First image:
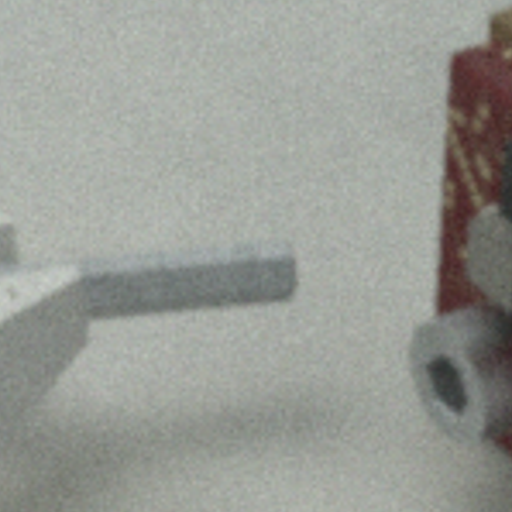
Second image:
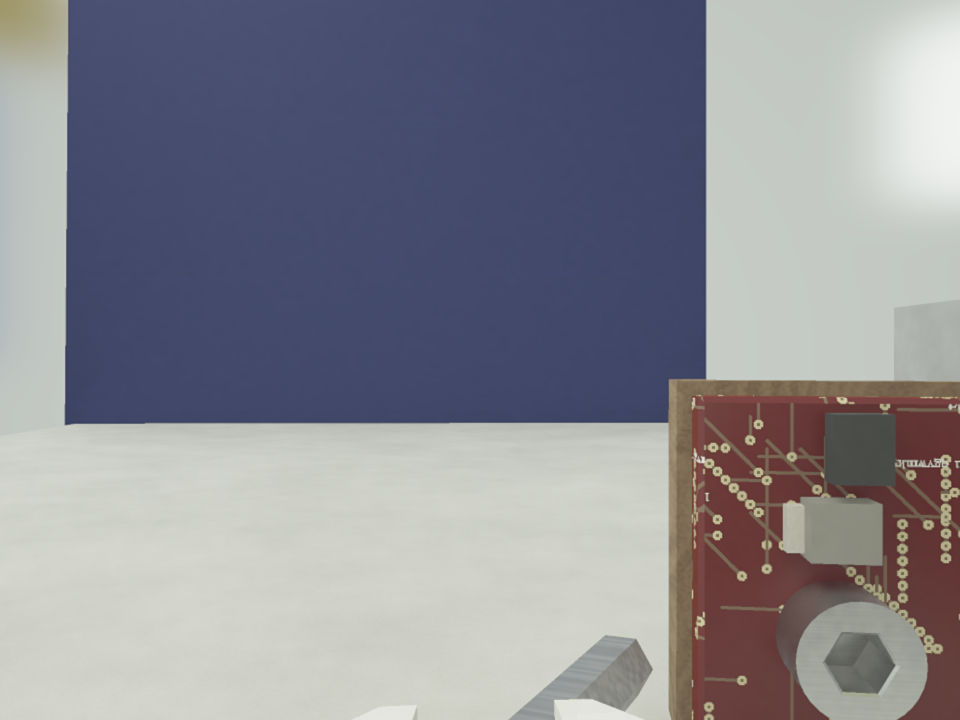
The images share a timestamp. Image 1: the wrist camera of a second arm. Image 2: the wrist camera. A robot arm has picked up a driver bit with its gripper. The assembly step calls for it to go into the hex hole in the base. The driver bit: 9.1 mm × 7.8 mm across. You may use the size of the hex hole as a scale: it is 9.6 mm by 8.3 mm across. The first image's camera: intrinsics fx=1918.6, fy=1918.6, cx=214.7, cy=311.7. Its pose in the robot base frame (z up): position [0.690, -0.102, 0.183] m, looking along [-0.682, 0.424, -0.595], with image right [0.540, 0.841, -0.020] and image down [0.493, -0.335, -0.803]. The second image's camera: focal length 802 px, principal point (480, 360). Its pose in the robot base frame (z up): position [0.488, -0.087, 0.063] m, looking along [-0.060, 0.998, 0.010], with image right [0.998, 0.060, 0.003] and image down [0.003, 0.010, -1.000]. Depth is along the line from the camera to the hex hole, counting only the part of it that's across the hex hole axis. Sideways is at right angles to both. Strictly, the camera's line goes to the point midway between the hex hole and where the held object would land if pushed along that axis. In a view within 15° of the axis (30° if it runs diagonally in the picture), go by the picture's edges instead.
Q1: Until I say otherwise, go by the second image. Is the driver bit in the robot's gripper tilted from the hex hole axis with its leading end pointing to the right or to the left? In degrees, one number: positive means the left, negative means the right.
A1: -17.5
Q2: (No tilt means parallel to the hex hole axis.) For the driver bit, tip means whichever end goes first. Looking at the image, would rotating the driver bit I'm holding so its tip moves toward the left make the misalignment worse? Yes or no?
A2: No
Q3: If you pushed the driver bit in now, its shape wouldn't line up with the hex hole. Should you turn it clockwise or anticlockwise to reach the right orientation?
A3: Turn it clockwise.
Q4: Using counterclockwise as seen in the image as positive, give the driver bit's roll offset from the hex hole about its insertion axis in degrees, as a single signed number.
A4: 2.0
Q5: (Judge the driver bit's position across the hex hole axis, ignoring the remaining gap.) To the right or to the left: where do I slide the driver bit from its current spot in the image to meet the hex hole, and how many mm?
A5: To the right, 29.4 mm
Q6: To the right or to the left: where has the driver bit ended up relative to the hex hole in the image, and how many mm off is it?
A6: To the left, 29.4 mm
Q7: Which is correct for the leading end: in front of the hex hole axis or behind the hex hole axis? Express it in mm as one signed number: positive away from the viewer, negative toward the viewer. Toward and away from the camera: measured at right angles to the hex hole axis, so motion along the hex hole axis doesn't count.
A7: -16.2
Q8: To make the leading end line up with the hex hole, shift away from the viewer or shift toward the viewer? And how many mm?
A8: 16.2 mm away
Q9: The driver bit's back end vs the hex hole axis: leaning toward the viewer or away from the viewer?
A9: toward
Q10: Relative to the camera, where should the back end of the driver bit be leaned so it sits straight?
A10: Away from the camera
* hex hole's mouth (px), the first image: (446, 384)
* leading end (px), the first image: (292, 270)
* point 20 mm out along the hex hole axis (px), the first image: (319, 433)
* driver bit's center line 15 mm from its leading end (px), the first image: (190, 279)
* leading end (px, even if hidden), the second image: (622, 663)
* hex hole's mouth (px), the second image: (861, 664)
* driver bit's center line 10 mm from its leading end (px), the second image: (599, 687)
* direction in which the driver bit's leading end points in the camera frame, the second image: [0.46, 0.02, 0.89]
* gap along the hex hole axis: 4.1 mm
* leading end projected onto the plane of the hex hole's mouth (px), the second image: (621, 653)
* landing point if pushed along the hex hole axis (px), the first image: (316, 261)
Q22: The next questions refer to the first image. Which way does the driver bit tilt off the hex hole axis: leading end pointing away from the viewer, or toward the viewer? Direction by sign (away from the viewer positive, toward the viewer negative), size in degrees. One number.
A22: -15.0
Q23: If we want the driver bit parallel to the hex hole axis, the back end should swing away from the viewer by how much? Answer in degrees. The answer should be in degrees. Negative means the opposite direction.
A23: -15.0
